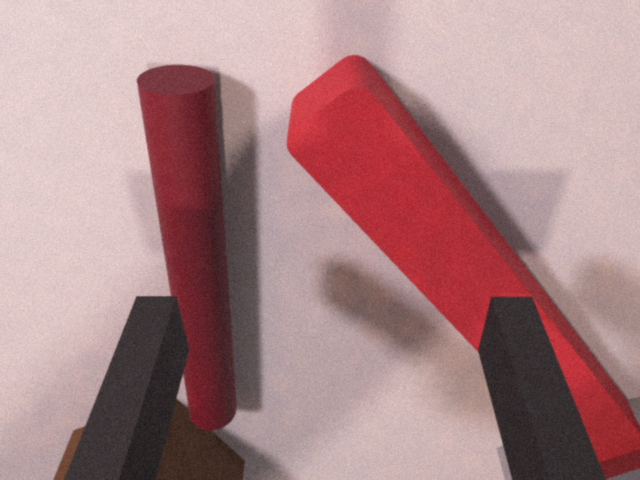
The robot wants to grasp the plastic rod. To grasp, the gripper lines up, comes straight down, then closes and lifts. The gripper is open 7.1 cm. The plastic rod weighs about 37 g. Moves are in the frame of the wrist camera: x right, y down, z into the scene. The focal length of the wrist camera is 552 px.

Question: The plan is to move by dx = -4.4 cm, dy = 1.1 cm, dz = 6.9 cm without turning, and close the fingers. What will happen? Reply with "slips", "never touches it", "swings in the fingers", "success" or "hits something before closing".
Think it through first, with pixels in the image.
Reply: Open fingertips: (109, 325) and (304, 326)
Their height above the table: 0.8 cm
Way in: clear.
The fingers overlap it by 1.1 cm from their tips.
Width at the pads: 1.9 cm
Once gripped, the pads press on it head-on.
Weight: about 37 g
Center of mass: (199, 284), 2.3 cm horizontally from the middle of where it's gripped
The pads can hold that.
Answer: success

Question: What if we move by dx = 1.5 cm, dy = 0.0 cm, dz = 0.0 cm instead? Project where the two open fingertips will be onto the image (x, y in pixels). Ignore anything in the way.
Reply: (248, 323) and (549, 324)

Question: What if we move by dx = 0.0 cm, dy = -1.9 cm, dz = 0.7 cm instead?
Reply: (189, 245) and (475, 244)

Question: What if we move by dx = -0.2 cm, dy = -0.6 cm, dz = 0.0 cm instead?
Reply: (175, 298) and (475, 299)
